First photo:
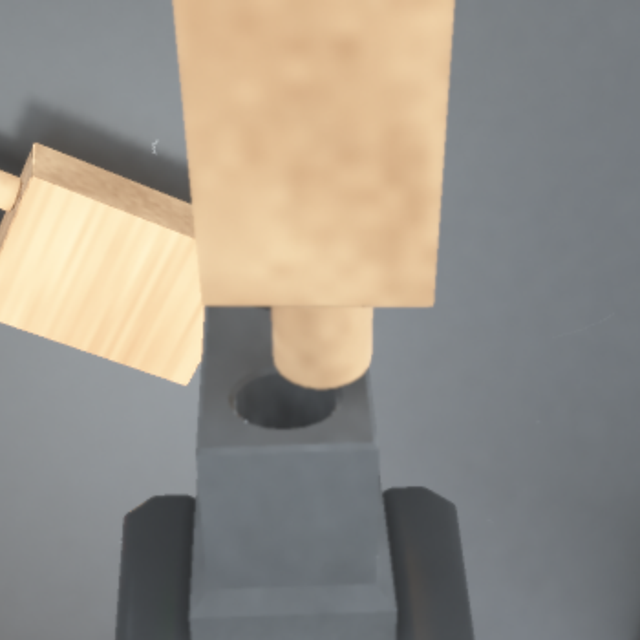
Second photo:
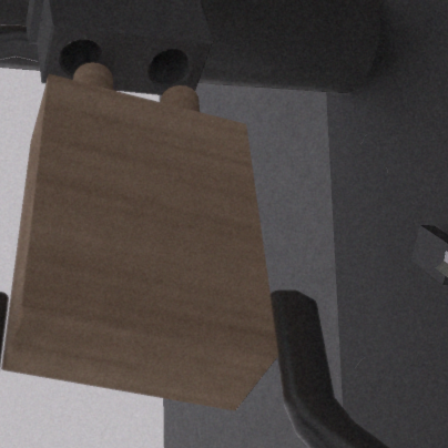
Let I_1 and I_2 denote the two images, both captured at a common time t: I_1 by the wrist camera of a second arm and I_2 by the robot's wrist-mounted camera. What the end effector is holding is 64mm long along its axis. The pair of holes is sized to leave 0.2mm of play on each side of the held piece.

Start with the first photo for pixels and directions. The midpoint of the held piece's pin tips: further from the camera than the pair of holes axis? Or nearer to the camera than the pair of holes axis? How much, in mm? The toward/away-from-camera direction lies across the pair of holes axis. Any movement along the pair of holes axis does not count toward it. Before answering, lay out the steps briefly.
The first photo: tip at (325, 291), pair of holes at (283, 336)
The second photo: tip at (136, 89), pair of holes at (126, 63)
Let g be the gap along the axis, d the offset away from the first photo's camera, and s the offset to the right in the first photo
s ≈ 3.5 mm
In the first photo it looks 3.5 mm out along the axis: 0.85 g + 0.52 d - 0.01 s = 3.5
In the second photo it looks 0.8 mm across the axis (right is positive): 0.91 d - 0.42 s = 0.8
Solving: g = 2.6 mm, d = 2.5 mm
Answer: Further, 2.5 mm
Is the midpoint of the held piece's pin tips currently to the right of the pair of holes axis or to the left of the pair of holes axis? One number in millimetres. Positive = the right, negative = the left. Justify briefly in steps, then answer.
Tip at (325, 291), pair of holes at (283, 336)
Gap along the axis ≈ 2.7 mm
Pushed straight in, it lands at (325, 319)
Its miss has a component of 42.5 px to the right
Scale that way ≈ 12.17 px/mm
Offset = 42.5 / 12.17 = 3.5 mm
Answer: +3.5
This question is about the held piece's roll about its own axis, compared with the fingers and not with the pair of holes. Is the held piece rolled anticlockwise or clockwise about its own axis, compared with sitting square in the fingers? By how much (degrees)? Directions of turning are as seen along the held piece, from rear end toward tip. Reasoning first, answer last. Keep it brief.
Across its tip, its midline runs from (281, 291) to (369, 291)
Square in the fingers, that would run from (282, 299) to (367, 283)
So it's rolled about 18° clockwise
Answer: Clockwise, 18°
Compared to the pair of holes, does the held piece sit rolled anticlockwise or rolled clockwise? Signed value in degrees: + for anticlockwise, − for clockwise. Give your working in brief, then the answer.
Across its tip, its midline runs from (281, 291) to (369, 291)
Matched to the pair of holes, that would run from (281, 293) to (369, 289)
So it's rolled about 4° clockwise
Answer: -4
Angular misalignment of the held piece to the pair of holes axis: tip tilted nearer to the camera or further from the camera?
Further
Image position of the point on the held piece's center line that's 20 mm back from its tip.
(323, 65)
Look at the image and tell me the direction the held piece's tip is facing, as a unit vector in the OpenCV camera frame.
[0.04, 0.68, 0.73]
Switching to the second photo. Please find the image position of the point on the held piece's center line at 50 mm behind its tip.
(137, 289)
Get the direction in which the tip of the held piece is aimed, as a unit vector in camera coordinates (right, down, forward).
[0.02, -0.77, 0.64]
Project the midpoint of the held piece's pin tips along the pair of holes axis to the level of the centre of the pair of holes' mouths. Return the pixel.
(134, 80)
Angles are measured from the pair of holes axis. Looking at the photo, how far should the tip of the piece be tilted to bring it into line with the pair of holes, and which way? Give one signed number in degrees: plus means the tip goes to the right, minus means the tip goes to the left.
-8°
